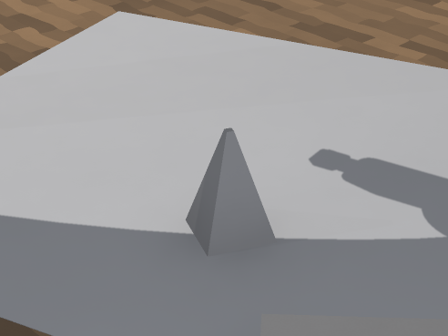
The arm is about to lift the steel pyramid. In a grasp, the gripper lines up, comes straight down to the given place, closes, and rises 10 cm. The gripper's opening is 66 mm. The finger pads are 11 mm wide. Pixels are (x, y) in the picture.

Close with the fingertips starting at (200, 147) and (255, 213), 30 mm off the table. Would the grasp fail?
No
